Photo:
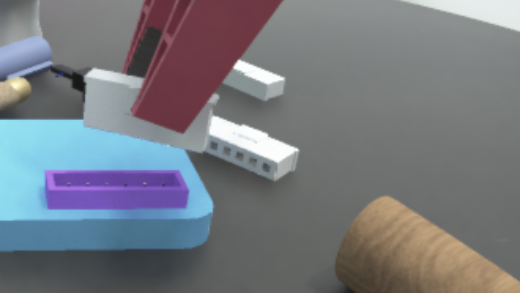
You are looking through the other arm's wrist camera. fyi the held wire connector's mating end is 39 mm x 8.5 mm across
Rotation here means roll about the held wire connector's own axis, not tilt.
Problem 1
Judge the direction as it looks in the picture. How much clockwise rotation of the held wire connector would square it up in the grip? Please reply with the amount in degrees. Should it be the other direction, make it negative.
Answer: -27
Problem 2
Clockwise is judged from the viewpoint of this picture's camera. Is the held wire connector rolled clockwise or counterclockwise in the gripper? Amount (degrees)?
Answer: Clockwise, 27°
